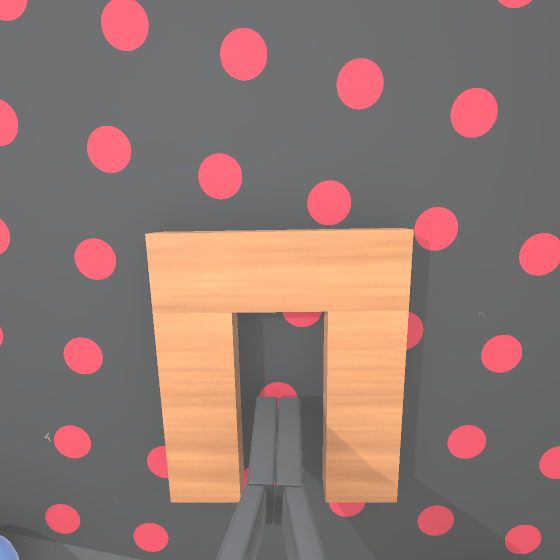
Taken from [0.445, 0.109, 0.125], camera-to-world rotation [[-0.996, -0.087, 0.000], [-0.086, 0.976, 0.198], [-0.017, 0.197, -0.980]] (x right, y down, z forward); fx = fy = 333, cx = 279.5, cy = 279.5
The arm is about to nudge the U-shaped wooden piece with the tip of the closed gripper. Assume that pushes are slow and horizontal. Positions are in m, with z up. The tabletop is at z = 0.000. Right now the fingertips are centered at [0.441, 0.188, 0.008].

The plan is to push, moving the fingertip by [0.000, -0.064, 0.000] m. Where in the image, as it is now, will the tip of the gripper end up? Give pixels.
[291, 256]

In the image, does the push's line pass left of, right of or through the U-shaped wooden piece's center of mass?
Through it

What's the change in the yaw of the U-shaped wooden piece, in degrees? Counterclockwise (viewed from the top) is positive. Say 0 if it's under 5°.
0
